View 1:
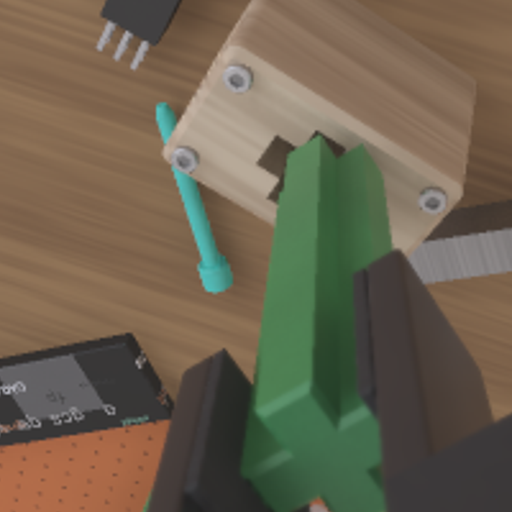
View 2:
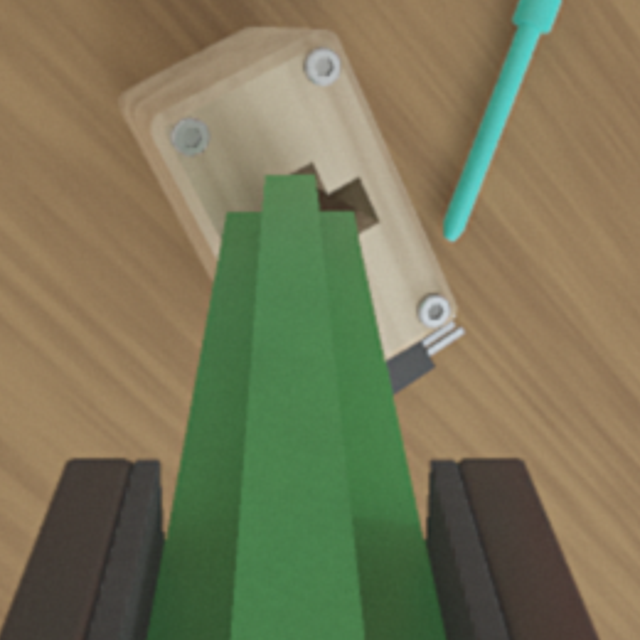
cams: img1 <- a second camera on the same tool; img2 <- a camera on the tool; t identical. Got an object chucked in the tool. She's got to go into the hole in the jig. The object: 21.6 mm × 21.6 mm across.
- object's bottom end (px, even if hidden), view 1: (330,182)
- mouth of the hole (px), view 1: (308,176)
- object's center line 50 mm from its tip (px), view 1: (330,273)
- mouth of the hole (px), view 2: (315,229)
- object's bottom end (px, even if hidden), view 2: (289,233)
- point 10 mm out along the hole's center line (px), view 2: (333,242)
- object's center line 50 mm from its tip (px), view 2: (291,376)
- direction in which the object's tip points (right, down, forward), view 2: [0.01, -0.32, 0.95]
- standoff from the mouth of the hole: 6 mm
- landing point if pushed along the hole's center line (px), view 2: (281,226)
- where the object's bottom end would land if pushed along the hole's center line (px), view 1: (335,168)

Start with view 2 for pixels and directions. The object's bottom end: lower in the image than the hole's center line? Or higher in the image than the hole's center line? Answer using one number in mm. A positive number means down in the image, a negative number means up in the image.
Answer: -1

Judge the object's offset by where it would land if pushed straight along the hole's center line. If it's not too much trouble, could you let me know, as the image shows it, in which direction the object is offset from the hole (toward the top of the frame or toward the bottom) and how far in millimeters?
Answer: Toward the top of the frame, 1 mm

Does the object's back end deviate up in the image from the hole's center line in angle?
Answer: no

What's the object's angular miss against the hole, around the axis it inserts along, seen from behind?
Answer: 24.9 degrees clockwise

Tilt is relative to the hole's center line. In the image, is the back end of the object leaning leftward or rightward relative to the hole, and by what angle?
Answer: Leftward, 15.9°
